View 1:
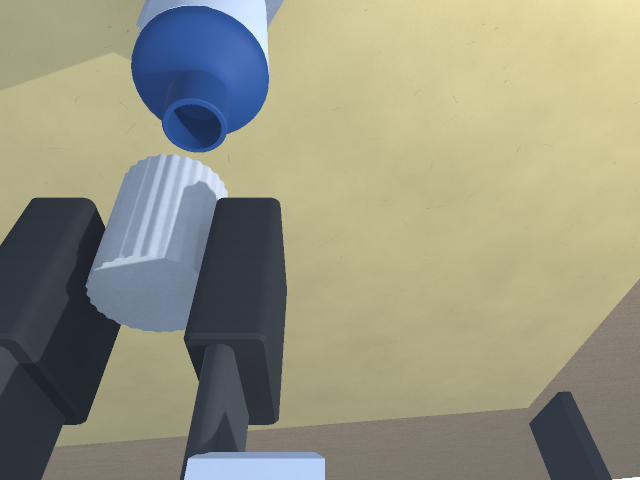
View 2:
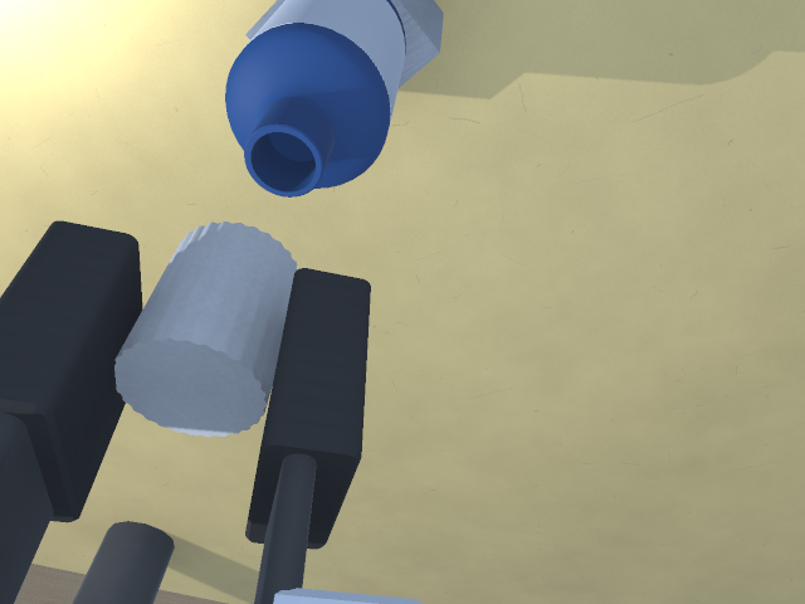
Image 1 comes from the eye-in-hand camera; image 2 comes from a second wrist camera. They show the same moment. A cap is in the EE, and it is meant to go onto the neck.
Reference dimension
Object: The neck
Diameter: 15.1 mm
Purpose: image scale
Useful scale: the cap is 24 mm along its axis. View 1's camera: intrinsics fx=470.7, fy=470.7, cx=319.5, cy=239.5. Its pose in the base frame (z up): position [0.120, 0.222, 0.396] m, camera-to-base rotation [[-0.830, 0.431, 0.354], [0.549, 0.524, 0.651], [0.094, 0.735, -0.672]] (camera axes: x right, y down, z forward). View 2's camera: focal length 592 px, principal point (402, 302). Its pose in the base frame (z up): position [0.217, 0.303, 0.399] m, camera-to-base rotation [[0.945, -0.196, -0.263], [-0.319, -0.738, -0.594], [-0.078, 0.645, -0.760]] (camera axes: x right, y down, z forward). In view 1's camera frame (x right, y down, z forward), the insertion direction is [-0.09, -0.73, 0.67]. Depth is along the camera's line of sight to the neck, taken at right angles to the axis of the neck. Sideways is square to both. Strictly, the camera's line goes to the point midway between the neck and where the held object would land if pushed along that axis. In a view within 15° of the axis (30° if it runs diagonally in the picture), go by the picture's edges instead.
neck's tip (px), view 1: (194, 127)
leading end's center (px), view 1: (176, 195)
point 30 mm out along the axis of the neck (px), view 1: (181, 216)
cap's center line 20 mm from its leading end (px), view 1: (157, 278)
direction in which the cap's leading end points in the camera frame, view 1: [-0.06, -0.72, 0.69]
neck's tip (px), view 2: (283, 163)
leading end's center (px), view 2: (239, 272)
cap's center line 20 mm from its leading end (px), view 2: (199, 369)
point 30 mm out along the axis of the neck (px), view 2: (237, 256)
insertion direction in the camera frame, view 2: [0.08, -0.65, 0.76]
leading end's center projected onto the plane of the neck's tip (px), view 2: (281, 182)
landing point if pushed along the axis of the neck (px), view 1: (190, 112)

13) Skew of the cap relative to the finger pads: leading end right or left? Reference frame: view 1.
left

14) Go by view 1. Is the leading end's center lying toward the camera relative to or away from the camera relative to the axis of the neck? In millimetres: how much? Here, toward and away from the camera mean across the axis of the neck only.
toward, 3.9 mm

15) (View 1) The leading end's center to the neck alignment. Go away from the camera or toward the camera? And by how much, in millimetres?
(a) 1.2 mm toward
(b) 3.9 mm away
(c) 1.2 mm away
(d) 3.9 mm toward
b

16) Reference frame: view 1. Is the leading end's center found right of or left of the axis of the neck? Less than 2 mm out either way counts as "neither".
neither

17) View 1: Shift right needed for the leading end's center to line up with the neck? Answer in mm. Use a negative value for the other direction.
+1.5

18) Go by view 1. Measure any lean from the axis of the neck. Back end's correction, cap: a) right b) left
a

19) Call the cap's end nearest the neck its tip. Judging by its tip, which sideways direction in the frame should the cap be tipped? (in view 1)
Left
